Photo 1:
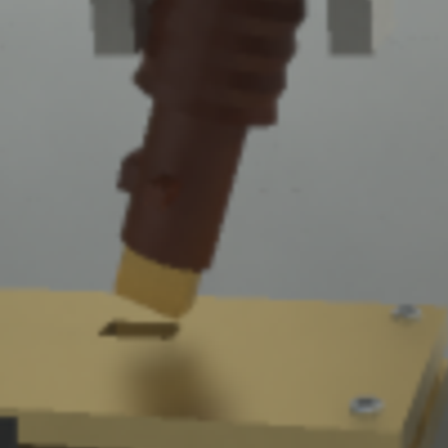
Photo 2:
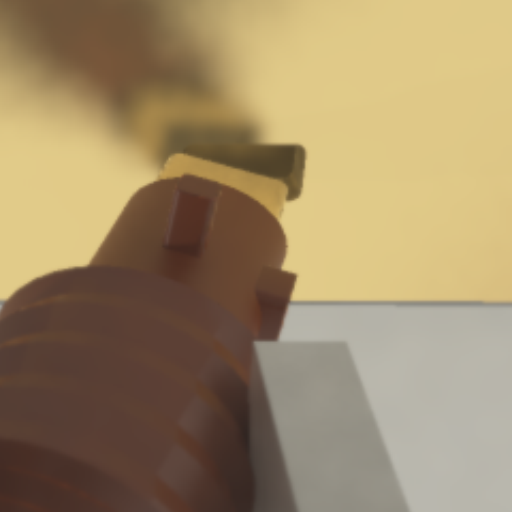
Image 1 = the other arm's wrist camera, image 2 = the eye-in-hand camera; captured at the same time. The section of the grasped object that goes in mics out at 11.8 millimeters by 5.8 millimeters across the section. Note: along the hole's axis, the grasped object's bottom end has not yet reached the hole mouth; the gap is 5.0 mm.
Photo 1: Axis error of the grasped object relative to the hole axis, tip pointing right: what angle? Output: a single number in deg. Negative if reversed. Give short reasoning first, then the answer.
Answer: Tip at (152, 300)
30 mm back along its center line: (198, 122)
If it were straight, that would be at (137, 110)
The difference has a component of 59.8 px right
At about 6.79 px/mm, that's 59.8 / 6.79 = 8.8 mm
Its rear end leans asin(8.8 / 30) = 17° that way, so its tip points left
So: -17
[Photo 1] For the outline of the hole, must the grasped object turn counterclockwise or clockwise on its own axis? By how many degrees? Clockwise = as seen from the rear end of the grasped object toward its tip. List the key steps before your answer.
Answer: Across its tip, its midline runs from (120, 286) to (184, 315)
Matched to the hole, that would run from (118, 288) to (186, 313)
So it's rolled about 8° clockwise
So: 8° counterclockwise
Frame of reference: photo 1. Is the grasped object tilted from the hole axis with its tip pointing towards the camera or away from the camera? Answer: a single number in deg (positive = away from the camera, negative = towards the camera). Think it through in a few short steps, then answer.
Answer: If it were straight, the grasped object would be seen about 69° from end-on
It's seen about 63° from end-on
Its rear end leans 69 - 63 = 6° towards the camera, so its tip points away from the camera
So: 6
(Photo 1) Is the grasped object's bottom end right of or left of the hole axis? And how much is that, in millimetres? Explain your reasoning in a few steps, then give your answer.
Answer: Tip at (152, 300), hole at (140, 330)
Gap along the axis ≈ 5.0 mm
Pushed straight in, it lands at (154, 331)
Its miss has a component of 14.5 px right
Scale that way ≈ 6.53 px/mm
Offset = 14.5 / 6.53 = 2.2 mm
So: 2.2 mm right
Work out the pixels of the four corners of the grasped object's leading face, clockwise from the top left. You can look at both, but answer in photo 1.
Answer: (112, 292), (128, 281), (192, 309), (176, 321)
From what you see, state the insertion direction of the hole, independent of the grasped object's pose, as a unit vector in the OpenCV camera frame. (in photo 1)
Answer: [0.06, 0.97, 0.24]
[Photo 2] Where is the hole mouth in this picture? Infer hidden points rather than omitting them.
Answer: (242, 172)
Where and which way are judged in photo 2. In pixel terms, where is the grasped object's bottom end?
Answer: (224, 192)
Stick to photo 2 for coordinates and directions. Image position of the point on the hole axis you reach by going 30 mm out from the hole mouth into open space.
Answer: (292, 334)
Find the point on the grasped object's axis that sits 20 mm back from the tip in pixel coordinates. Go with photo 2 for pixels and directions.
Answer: (175, 290)
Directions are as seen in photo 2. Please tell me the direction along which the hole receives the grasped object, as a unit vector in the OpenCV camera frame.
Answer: [0.00, -0.51, 0.86]
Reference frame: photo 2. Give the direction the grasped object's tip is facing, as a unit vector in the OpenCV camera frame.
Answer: [0.32, -0.48, 0.82]
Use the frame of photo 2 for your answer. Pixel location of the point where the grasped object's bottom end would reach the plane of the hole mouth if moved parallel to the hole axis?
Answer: (218, 170)
